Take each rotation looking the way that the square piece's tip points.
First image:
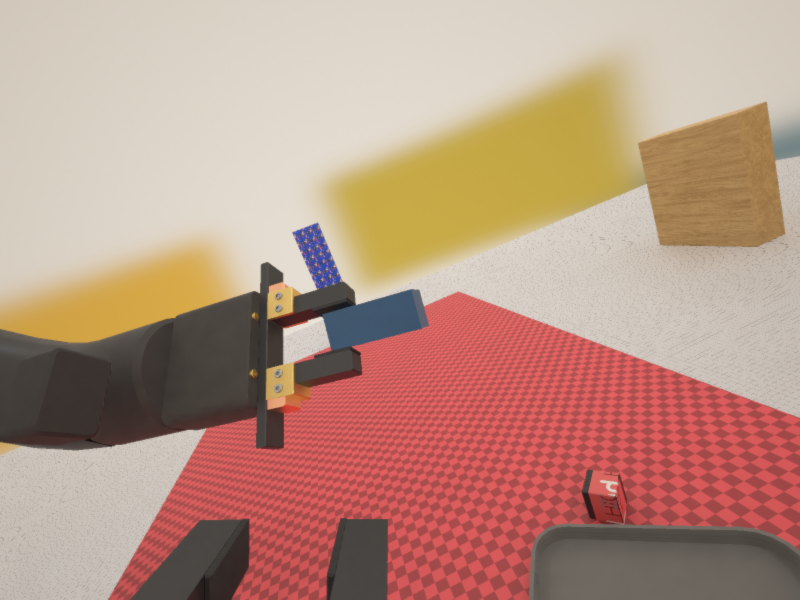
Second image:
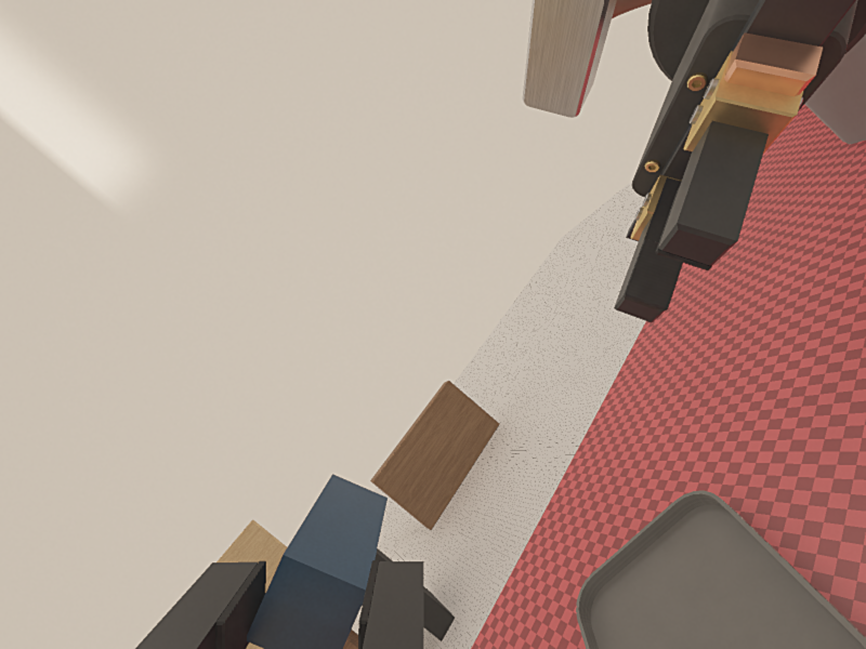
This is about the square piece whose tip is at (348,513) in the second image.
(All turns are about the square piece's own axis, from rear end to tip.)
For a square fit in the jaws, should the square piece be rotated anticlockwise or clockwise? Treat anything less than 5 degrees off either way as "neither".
Anticlockwise

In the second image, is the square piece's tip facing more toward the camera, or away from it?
Away
